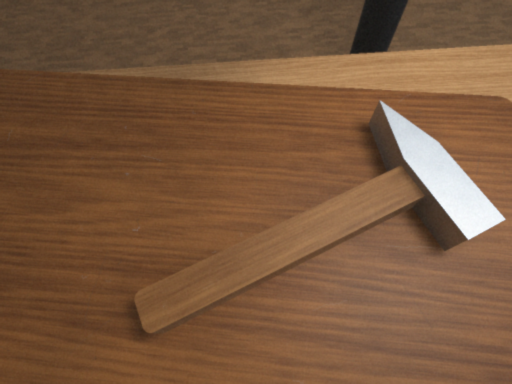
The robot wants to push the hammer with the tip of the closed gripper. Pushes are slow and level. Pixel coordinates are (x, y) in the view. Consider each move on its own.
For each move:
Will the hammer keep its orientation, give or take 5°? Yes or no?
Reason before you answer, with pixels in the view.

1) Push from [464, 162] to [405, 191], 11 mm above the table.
Center of mass: [414, 187]
Looking along the push, its line passes 1 mm right of the center of mass.
That leaves almost no lever to turn it.
Answer: Yes

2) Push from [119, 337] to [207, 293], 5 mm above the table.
Center of mass: [414, 187]
The line of the push goes through the center of mass.
That leaves almost no lever to turn it.
Answer: Yes

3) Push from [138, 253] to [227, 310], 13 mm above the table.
Center of mass: [414, 187]
Looking along the push, its line passes 138 mm right of the center of mass.
Pushing on the right turns it counterclockwise.
Answer: No

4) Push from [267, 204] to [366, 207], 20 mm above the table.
Center of mass: [414, 187]
Looking along the push, its line passes 20 mm right of the center of mass.
Pushing on the right turns it counterclockwise.
Answer: No

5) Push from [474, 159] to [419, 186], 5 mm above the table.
Center of mass: [414, 187]
Looking along the push, its line passes 1 mm right of the center of mass.
That leaves almost no lever to turn it.
Answer: Yes
